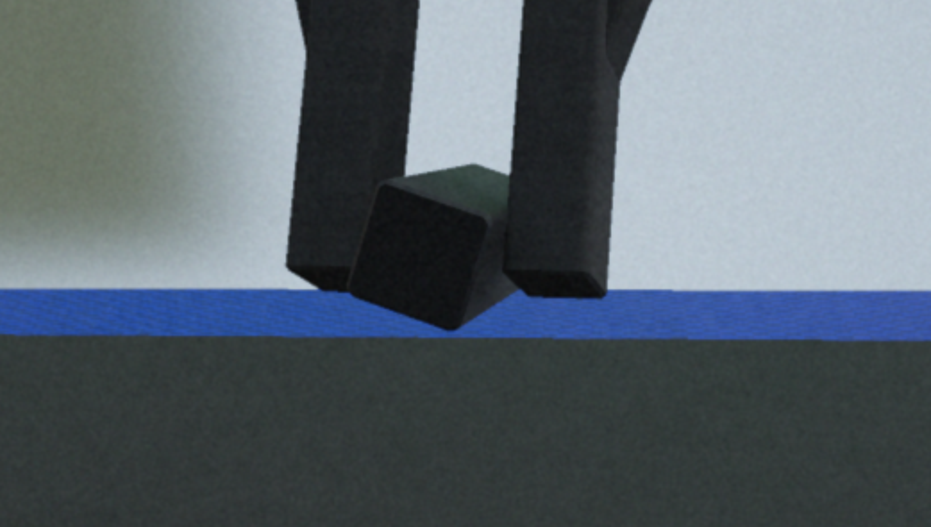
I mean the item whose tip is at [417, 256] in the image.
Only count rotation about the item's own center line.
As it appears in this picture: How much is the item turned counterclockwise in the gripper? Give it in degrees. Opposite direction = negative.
-18
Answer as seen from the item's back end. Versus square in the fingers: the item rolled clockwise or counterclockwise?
Counterclockwise
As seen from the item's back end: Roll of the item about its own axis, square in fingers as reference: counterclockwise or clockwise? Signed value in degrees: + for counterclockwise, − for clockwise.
18
